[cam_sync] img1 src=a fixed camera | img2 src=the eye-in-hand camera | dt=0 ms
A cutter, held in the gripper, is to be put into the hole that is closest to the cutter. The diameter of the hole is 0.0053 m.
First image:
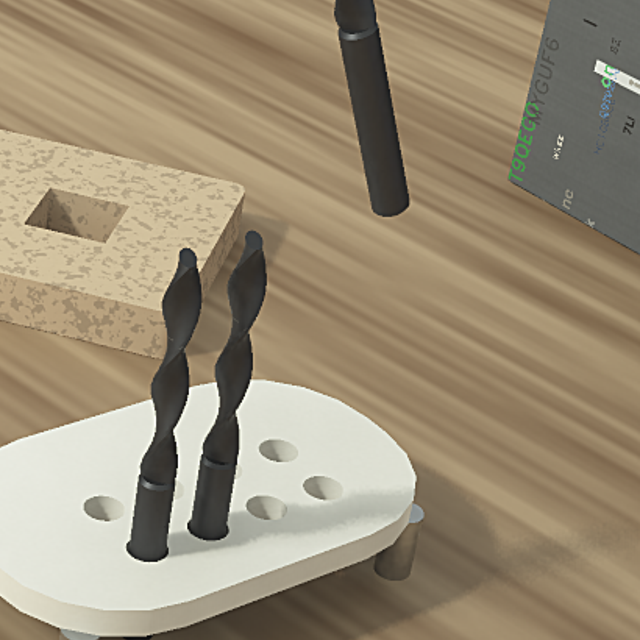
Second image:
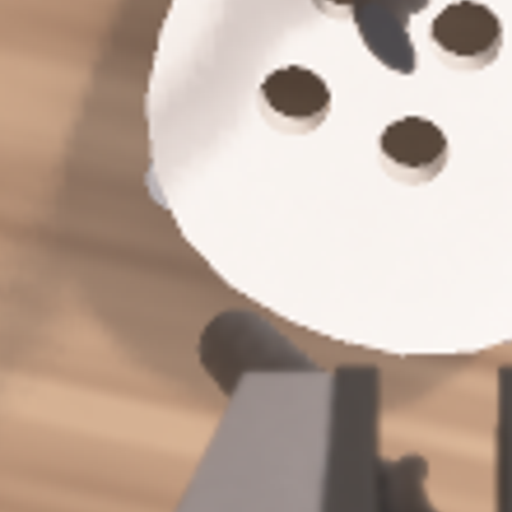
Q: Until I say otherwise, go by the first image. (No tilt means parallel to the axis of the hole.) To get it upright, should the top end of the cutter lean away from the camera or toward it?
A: away
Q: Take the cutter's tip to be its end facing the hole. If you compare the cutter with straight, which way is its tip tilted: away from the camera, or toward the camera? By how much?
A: Away from the camera, 9 degrees
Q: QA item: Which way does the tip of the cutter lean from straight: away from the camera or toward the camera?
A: The tip leans 9° away from the camera.
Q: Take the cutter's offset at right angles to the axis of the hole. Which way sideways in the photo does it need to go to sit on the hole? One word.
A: left
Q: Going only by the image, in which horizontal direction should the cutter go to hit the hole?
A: Leftward
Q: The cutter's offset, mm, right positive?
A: 1.4 mm
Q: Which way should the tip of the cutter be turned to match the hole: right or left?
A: Left
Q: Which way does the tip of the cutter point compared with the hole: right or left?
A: Right
